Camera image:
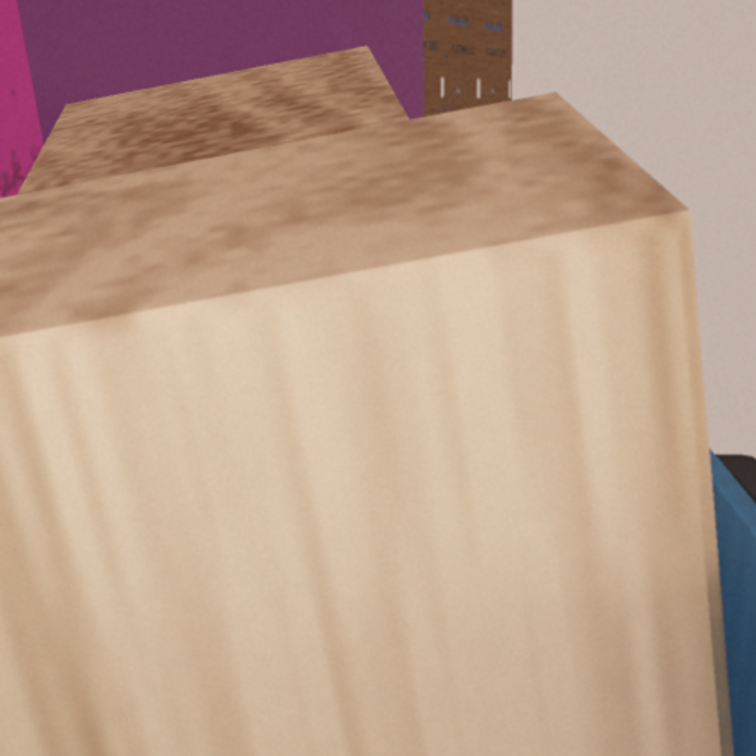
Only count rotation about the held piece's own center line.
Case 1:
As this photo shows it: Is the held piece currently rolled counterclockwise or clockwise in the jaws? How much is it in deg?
11° counterclockwise

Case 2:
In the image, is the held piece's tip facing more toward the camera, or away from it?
Away

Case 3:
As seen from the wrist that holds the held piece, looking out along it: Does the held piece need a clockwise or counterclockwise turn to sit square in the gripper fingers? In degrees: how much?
11° clockwise
